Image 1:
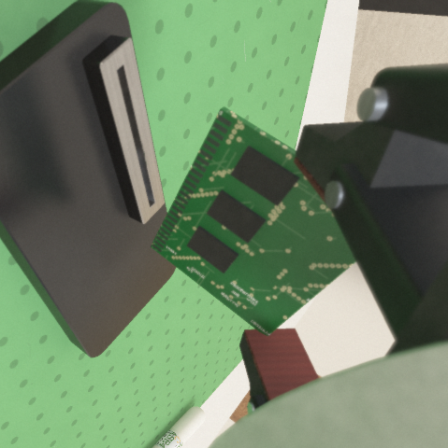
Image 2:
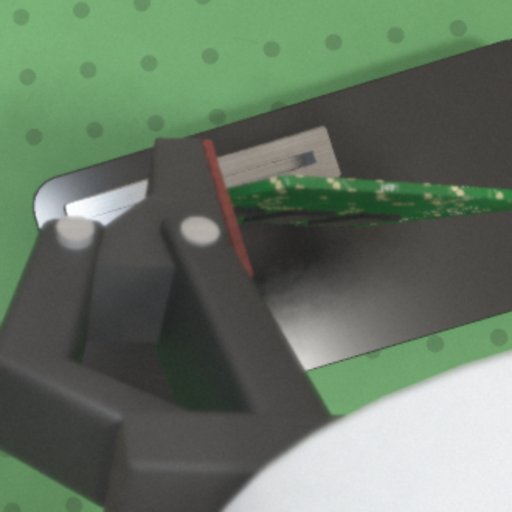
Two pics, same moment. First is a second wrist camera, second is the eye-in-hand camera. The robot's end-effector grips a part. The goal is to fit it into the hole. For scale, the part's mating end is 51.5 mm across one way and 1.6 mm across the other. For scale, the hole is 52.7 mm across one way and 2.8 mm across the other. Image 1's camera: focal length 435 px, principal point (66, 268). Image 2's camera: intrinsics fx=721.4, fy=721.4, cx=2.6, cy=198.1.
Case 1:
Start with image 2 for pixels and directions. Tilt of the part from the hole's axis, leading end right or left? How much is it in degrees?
Left, 20°

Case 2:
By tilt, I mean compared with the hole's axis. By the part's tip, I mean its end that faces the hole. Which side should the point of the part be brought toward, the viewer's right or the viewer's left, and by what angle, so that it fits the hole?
The viewer's right, 20°

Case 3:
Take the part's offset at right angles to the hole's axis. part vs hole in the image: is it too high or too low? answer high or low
low

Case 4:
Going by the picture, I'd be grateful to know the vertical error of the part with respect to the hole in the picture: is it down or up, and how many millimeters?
Down, 6.7 mm

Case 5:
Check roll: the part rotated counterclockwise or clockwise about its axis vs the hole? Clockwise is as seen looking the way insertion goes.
Clockwise

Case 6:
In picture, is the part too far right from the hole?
Yes

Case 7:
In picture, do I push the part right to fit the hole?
No

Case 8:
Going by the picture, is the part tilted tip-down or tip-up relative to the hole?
tip-down

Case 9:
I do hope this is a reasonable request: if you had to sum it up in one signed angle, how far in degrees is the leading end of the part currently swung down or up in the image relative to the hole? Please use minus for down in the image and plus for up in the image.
-5°

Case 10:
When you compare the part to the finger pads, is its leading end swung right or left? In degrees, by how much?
Left, 19°
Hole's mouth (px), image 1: (139, 146)
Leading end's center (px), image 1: (180, 188)
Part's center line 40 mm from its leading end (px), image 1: (309, 279)
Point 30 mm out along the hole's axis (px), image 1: (225, 177)
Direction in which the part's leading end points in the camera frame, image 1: [-0.72, -0.62, 0.31]
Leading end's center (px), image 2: (246, 219)
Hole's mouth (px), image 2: (202, 190)
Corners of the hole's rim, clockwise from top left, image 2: (89, 218), (312, 150), (316, 162), (93, 229)
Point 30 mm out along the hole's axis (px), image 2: (241, 183)
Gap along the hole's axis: 20.9 mm
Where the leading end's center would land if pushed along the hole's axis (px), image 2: (218, 219)
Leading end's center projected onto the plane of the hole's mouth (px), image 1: (124, 165)
